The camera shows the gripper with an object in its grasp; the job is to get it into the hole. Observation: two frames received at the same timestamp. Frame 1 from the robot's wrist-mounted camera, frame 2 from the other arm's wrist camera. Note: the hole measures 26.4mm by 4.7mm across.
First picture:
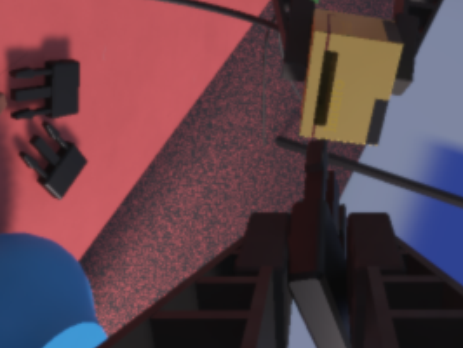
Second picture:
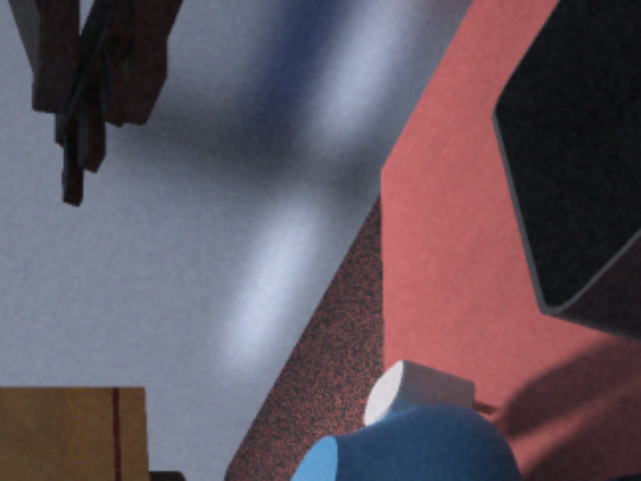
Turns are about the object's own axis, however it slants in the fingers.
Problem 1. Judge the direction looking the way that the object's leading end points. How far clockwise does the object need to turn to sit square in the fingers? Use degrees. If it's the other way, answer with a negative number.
14

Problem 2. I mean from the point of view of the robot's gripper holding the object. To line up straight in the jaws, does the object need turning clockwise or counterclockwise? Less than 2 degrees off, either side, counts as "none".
clockwise

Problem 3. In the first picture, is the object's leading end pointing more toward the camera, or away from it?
away

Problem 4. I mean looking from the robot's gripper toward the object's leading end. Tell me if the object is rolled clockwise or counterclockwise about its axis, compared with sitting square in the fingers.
counterclockwise
